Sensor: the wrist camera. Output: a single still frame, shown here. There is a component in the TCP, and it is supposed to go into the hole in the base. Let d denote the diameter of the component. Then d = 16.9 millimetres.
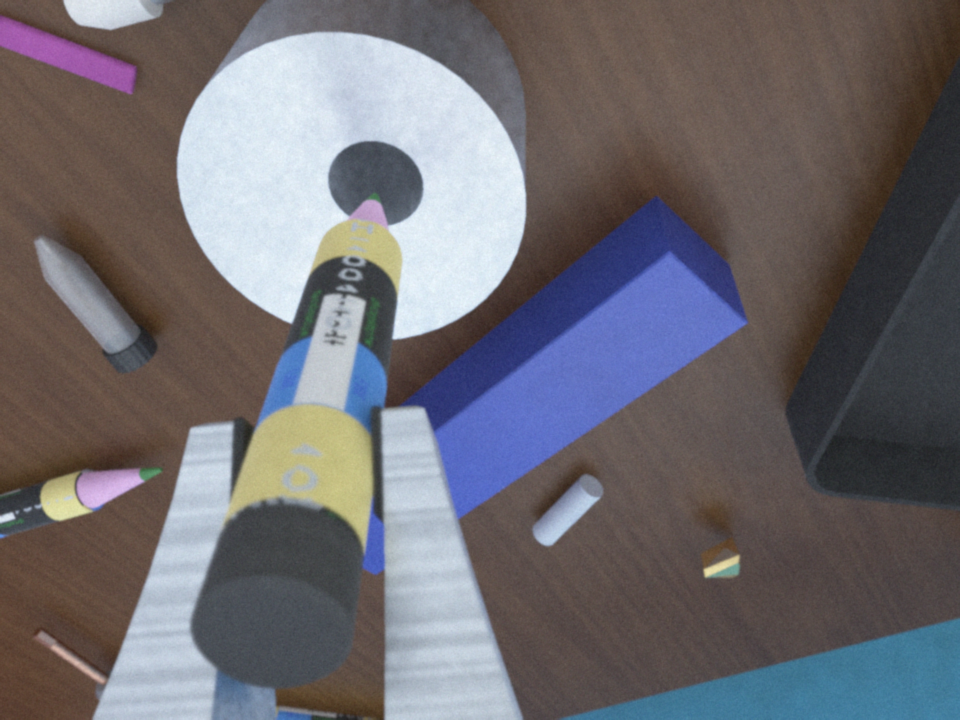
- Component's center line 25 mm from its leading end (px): [364, 239]
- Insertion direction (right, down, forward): [0.04, -0.66, 0.75]
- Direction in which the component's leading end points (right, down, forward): [-0.02, -0.53, 0.85]
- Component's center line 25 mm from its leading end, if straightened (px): [359, 256]
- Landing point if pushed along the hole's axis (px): [377, 185]

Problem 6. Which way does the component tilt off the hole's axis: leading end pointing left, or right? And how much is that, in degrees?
0°

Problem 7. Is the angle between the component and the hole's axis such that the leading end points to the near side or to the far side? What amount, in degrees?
10° to the far side
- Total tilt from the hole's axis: 10°
